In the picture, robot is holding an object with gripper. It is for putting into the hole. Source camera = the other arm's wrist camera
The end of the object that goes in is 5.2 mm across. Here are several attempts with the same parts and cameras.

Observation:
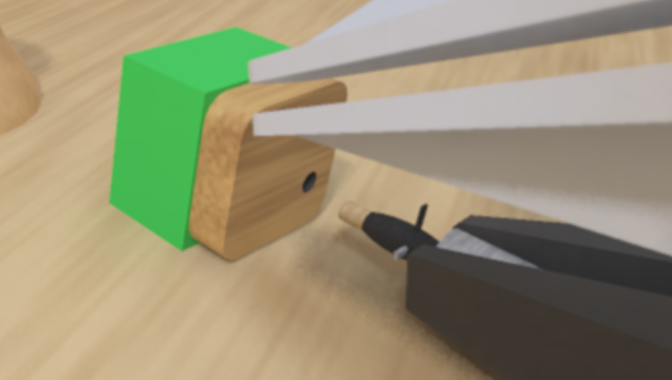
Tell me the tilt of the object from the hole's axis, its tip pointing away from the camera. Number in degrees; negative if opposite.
0
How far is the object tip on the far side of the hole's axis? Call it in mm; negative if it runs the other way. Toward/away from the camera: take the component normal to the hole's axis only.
1.2
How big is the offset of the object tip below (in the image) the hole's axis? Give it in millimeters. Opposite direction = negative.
2.1

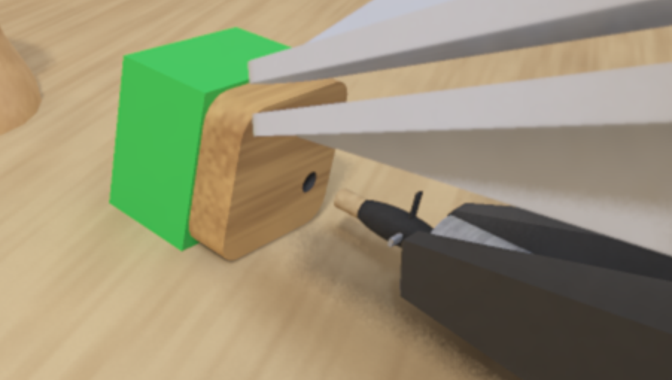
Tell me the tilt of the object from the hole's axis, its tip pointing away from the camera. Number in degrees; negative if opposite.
0
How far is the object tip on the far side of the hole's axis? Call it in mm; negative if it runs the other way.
0.0
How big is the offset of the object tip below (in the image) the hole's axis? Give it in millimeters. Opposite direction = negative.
0.0
